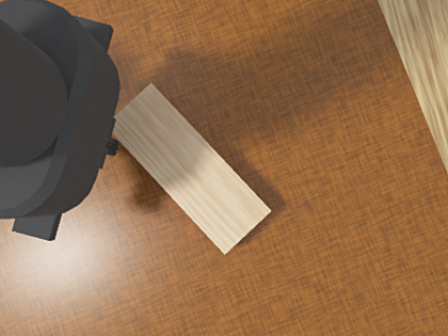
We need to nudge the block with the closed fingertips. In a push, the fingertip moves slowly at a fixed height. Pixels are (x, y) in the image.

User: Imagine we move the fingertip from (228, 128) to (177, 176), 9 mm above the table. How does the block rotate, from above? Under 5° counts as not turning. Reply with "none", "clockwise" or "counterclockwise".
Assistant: counterclockwise
